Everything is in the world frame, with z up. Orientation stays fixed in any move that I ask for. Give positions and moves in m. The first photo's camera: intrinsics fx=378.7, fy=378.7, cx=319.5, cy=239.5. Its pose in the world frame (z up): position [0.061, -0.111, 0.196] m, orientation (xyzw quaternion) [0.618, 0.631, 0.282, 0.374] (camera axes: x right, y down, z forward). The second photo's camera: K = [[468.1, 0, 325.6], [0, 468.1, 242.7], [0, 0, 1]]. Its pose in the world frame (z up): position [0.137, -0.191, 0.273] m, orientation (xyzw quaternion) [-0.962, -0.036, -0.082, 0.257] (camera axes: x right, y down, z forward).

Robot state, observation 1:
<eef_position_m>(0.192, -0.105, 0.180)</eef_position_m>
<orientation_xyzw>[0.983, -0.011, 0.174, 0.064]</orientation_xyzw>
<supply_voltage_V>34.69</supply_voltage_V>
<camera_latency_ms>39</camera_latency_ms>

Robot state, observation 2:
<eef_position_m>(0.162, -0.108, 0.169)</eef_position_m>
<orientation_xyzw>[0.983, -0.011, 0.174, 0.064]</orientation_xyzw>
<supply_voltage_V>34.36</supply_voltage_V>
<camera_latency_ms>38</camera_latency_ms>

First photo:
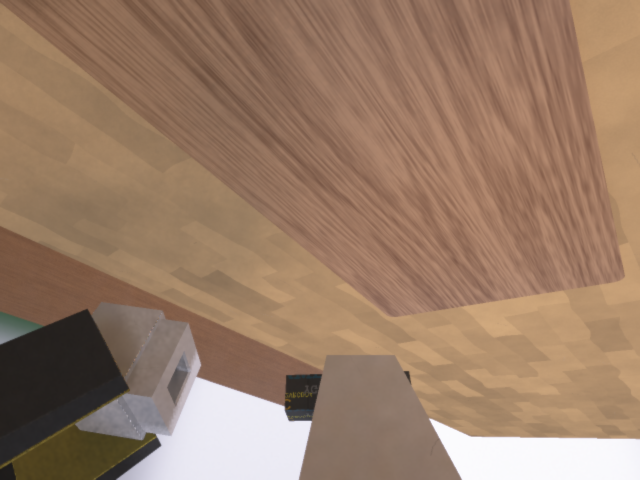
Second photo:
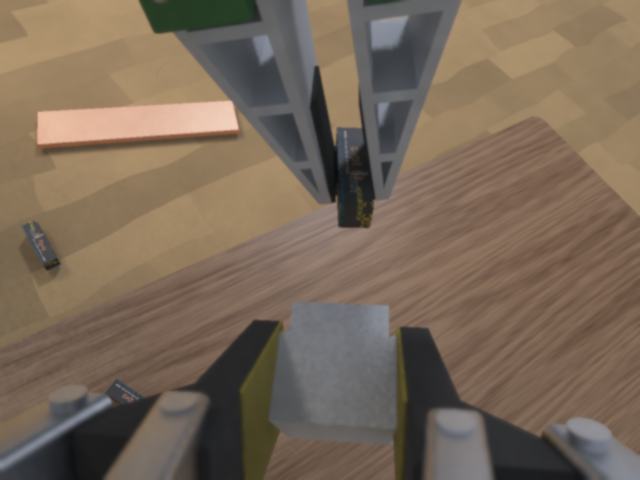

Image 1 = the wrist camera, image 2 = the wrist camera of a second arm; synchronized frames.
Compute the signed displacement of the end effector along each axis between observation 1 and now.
(-0.030, -0.003, -0.011)
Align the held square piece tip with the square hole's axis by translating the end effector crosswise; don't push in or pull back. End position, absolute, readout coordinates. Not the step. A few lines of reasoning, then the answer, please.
Now at (0.162, -0.108, 0.169)
Move by (-0.001, 0.000, 0.000)
x: 0.162 - 0.001 = 0.161
y: -0.108 + 0.000 = -0.108
z: 0.169 + 0.000 = 0.169
Final answer: (0.161, -0.108, 0.169)
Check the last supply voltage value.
34.36 V
